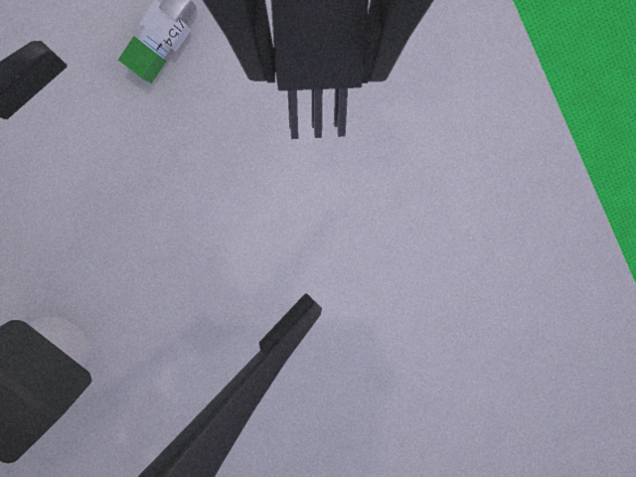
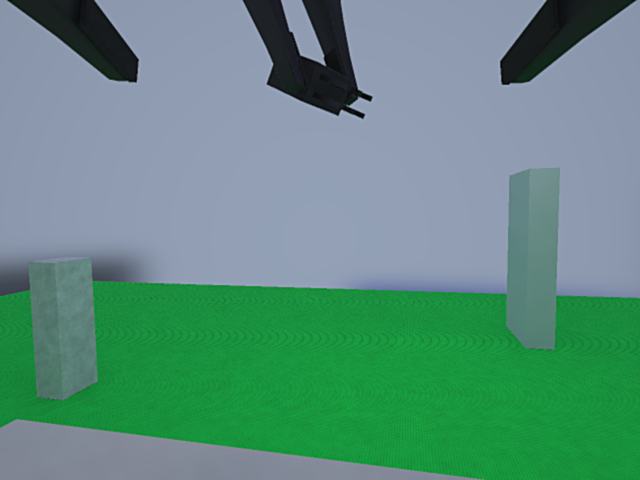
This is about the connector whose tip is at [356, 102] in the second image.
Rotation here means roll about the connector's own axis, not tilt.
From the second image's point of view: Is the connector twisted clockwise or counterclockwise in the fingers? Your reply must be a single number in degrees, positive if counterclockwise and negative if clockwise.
-7
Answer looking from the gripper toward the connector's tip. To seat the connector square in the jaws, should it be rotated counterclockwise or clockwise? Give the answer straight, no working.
Clockwise
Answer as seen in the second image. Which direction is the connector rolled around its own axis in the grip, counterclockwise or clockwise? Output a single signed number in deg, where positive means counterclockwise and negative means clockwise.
-7
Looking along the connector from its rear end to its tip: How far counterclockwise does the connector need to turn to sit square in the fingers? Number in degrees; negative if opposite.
-7
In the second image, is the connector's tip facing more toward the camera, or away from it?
Toward
